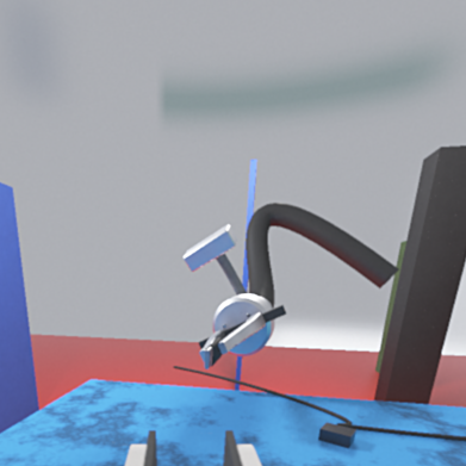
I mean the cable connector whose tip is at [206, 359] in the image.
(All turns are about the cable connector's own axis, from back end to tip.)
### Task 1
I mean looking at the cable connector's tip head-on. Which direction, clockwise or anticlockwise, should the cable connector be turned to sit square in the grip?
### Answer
anticlockwise
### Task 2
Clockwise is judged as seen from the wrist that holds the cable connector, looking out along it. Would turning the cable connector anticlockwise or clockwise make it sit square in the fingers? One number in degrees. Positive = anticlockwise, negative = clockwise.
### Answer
-28
